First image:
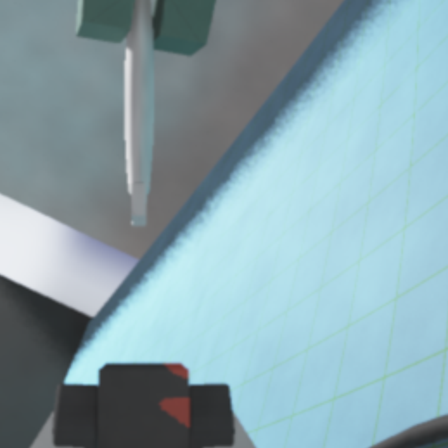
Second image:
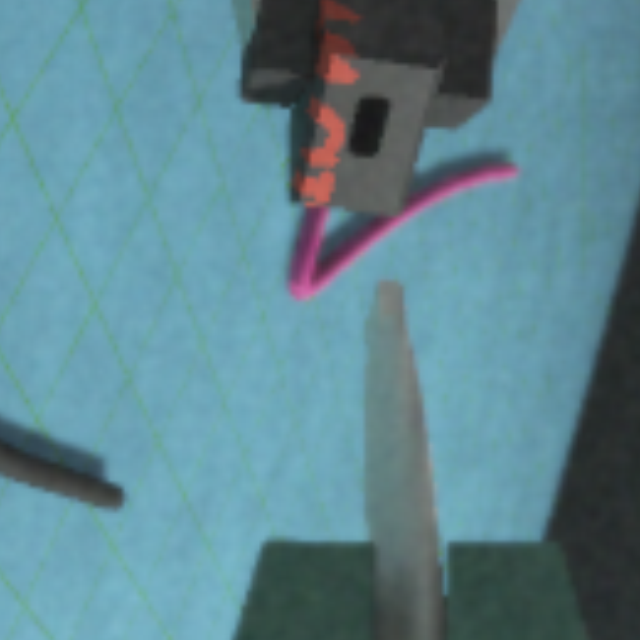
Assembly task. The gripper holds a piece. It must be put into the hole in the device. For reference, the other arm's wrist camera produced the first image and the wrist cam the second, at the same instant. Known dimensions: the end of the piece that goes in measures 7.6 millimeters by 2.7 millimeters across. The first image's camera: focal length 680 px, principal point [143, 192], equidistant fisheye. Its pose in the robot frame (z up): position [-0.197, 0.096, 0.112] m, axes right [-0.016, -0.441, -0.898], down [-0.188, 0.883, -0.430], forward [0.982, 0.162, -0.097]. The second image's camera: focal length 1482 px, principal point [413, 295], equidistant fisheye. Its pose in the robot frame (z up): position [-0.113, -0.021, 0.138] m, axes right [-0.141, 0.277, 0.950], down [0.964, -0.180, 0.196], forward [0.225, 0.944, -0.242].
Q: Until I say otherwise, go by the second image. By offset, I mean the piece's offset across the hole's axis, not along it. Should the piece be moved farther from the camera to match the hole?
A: No
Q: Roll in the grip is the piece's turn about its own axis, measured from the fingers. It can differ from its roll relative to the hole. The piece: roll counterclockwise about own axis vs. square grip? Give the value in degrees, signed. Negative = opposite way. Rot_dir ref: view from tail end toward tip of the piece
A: -12.5
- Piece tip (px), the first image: [138, 220]
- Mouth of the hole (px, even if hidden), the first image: [143, 366]
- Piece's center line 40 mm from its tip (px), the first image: [139, 30]
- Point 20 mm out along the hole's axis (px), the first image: [143, 251]
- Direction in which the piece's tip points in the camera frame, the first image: [0.00, 0.95, -0.31]
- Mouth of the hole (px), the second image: [368, 126]
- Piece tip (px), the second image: [383, 305]
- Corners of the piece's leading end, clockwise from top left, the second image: [377, 276], [404, 279], [388, 332], [362, 330]
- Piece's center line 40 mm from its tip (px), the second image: [410, 632]
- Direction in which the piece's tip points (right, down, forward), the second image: [-0.07, -0.68, 0.73]
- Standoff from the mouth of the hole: 26.4 mm
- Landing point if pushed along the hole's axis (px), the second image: [370, 148]
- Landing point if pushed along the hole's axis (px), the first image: [138, 367]
